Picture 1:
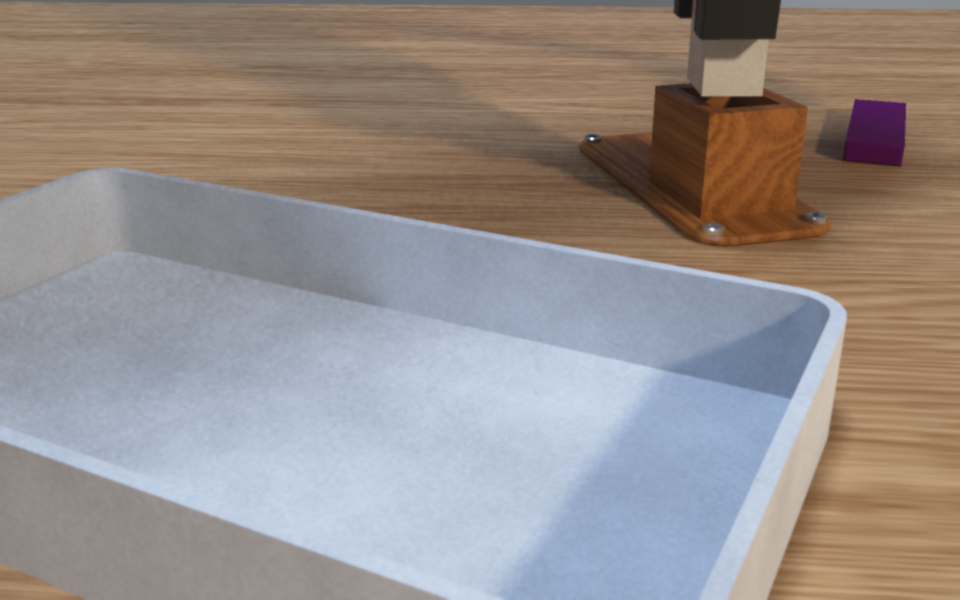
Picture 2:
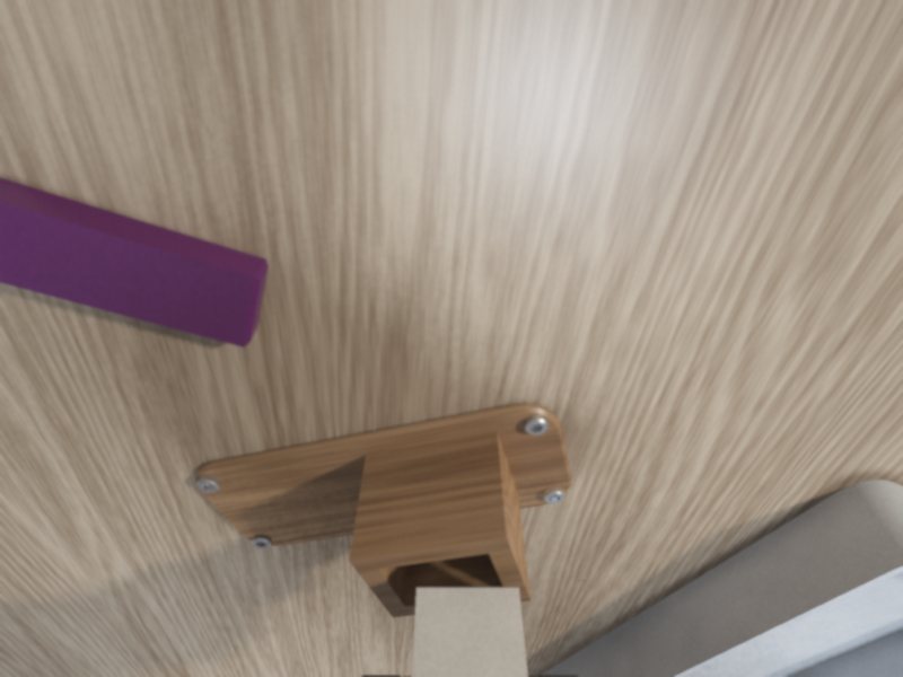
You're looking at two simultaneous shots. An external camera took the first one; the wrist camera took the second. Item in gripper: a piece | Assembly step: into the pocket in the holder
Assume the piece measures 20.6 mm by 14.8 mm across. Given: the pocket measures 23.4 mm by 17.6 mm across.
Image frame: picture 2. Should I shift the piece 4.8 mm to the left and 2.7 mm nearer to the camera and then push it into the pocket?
No. Twist the piece 15.3° anticlockwise, as seen from its back end. Then make that move, and push it straight in.
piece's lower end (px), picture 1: (723, 87)
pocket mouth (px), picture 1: (728, 95)
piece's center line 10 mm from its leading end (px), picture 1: (726, 47)
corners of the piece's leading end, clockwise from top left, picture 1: (686, 78), (743, 78), (762, 96), (701, 96)
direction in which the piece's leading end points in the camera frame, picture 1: [0.01, 0.91, 0.42]
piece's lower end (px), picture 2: (467, 603)
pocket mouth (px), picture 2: (444, 581)
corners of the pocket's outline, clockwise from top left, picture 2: (377, 568), (488, 553), (506, 593), (405, 606)
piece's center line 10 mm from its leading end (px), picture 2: (468, 656)
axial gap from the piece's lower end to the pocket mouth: 3.4 mm
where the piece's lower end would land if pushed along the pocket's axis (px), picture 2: (466, 587)
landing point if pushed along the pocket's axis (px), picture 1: (721, 100)
